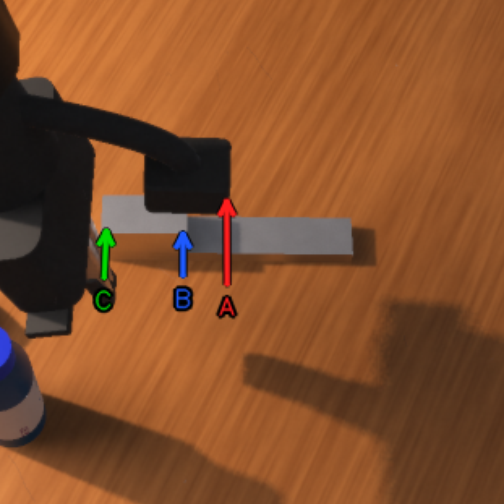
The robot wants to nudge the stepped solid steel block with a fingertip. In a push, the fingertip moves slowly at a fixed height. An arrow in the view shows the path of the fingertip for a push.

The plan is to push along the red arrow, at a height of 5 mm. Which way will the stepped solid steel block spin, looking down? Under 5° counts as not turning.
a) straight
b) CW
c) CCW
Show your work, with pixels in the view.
The push goes from (227, 284) to (226, 201).
In the view, it goes mostly up.
The center of mass is at (192, 232). Projected to the push's height, it's at (192, 239).
The push's line passes right of the center of mass.
Pushing up, right of the center of mass, turns it counterclockwise.
Answer: c
